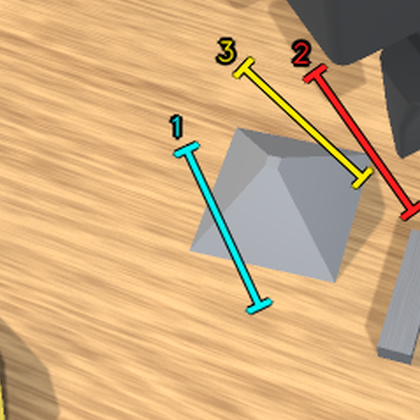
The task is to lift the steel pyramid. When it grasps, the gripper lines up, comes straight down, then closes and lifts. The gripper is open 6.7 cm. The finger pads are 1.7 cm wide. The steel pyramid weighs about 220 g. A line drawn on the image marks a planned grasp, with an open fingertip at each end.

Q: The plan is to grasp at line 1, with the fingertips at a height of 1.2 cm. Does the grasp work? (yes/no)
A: no
